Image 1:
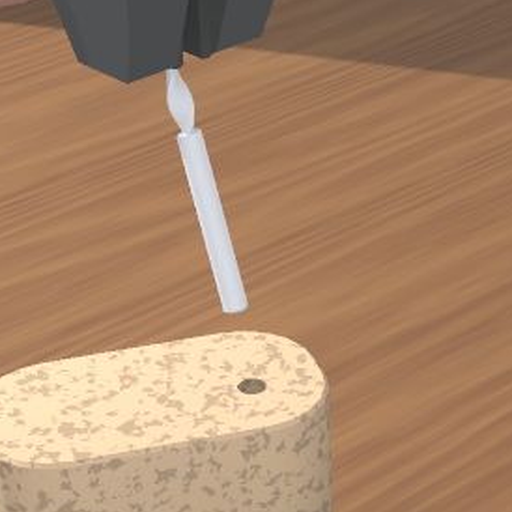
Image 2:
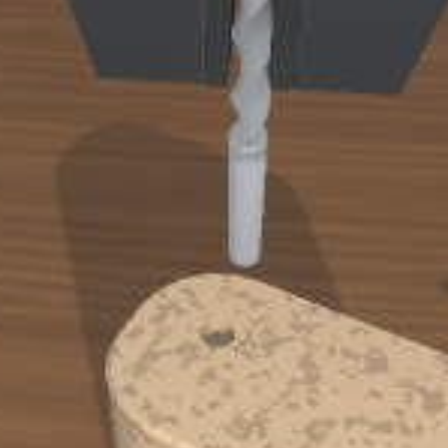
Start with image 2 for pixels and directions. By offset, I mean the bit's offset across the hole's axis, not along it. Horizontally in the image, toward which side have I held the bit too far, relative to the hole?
The right.

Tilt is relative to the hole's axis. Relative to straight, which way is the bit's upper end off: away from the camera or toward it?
Its upper end is off toward the camera.

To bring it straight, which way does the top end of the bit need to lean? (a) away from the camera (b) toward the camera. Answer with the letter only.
a

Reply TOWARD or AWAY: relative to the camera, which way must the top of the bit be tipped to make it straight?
AWAY
